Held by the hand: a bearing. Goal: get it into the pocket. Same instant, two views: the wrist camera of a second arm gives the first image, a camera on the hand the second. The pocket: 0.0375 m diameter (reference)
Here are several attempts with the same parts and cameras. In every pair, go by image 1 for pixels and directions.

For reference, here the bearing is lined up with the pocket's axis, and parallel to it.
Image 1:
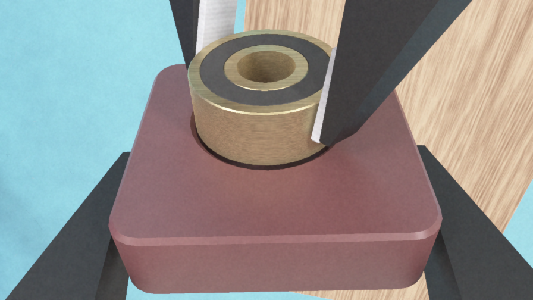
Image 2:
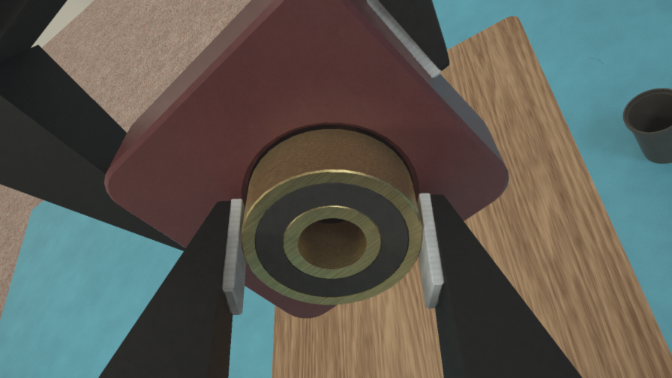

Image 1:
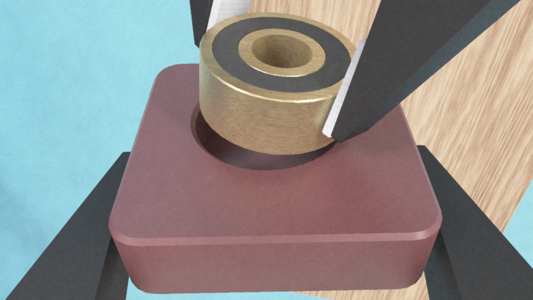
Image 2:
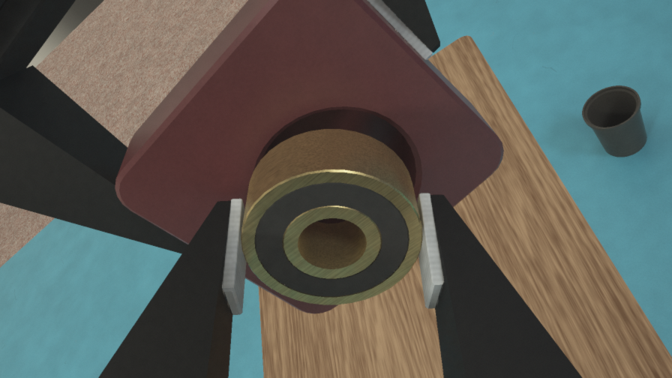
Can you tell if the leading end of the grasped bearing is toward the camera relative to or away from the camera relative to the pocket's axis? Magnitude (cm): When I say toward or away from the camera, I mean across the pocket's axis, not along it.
0.15 cm toward
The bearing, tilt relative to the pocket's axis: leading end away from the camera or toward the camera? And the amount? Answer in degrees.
1° away
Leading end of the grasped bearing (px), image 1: [274, 102]
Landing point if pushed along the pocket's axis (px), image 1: [275, 119]
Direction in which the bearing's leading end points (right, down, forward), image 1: [-0.10, 0.72, 0.69]
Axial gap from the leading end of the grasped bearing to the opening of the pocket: 0.53 cm
